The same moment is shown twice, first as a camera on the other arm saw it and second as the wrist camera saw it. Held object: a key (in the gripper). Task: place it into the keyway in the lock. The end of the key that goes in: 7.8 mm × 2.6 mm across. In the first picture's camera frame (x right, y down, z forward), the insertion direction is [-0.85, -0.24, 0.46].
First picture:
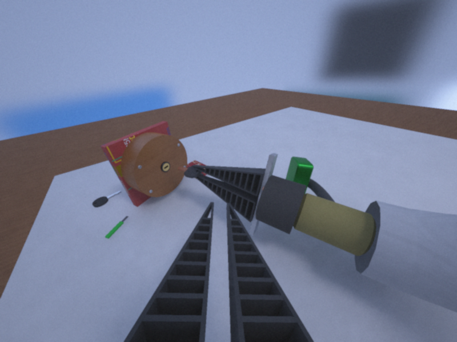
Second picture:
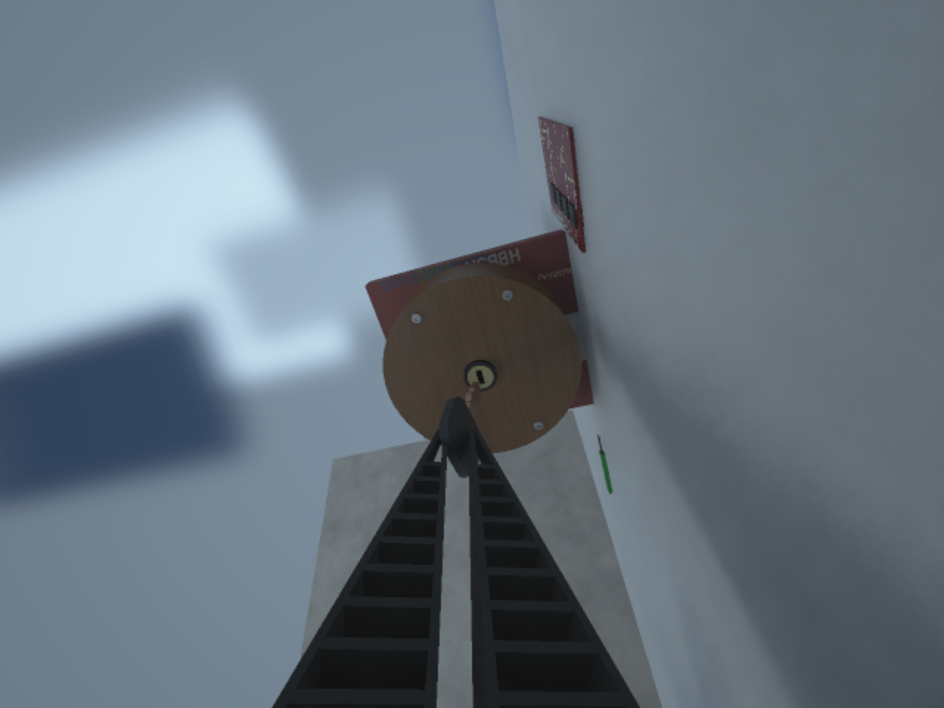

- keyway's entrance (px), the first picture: [166, 167]
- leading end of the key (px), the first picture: [178, 167]
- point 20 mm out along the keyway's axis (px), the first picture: [174, 169]
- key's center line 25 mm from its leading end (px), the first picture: [188, 170]
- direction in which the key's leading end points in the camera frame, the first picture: [-0.81, -0.15, 0.57]
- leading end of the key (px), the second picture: [476, 383]
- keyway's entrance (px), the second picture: [480, 377]
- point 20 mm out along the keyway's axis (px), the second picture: [479, 396]
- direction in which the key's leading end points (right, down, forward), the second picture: [0.16, -0.48, 0.86]
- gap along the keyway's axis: 21 mm
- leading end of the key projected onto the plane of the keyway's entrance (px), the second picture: [477, 364]
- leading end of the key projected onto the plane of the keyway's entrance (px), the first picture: [169, 165]
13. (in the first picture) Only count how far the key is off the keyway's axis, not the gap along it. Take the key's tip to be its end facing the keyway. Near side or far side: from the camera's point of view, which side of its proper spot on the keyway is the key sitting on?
Far side
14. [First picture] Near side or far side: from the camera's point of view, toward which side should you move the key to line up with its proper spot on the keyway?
Near side
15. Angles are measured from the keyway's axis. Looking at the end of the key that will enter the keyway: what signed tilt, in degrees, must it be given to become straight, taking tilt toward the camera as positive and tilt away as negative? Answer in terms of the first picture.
8°
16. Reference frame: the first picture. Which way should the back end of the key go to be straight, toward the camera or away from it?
Away from the camera, by 8°.
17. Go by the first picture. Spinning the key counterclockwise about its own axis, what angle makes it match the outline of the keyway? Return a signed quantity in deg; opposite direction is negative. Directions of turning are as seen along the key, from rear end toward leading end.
-7
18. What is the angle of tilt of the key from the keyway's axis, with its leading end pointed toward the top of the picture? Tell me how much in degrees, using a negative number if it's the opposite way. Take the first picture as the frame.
-4
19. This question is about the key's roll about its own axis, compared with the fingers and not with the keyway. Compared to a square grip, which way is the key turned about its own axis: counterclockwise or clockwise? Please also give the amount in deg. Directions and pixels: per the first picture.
28° counterclockwise
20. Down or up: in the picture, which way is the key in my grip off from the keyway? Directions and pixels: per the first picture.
up
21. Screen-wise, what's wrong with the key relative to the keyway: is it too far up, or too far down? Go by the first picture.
It's too far up on the screen.
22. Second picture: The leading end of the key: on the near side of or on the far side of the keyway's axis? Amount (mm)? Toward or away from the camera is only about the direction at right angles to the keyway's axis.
7 mm to the near side
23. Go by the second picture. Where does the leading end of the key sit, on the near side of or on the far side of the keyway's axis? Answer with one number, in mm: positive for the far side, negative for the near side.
-7
